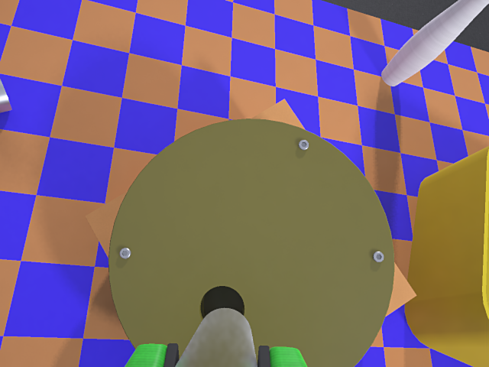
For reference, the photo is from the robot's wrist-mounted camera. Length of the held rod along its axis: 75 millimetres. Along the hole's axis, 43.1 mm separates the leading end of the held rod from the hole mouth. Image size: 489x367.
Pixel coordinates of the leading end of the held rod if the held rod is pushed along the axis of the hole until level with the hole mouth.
(226, 316)
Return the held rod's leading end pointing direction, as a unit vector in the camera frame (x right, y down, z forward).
[-0.01, 0.19, 0.98]
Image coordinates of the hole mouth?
(221, 309)
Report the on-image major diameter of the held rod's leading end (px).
57
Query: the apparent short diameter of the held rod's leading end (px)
54
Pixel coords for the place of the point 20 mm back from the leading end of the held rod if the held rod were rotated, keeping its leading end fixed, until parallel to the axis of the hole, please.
(222, 350)
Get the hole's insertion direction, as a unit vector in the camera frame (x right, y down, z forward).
[-0.02, 0.19, 0.98]
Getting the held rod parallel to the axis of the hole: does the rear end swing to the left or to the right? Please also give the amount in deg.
1° right
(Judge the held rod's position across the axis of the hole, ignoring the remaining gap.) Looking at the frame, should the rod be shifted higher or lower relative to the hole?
Higher
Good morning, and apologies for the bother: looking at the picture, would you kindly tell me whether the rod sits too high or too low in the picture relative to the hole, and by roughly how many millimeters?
Too low, by 3.1 mm
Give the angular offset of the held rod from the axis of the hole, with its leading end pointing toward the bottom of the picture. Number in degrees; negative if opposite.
0
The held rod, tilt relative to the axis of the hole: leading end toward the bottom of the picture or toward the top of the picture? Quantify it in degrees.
0°
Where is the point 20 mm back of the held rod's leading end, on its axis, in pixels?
(222, 349)
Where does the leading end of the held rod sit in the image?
(224, 336)
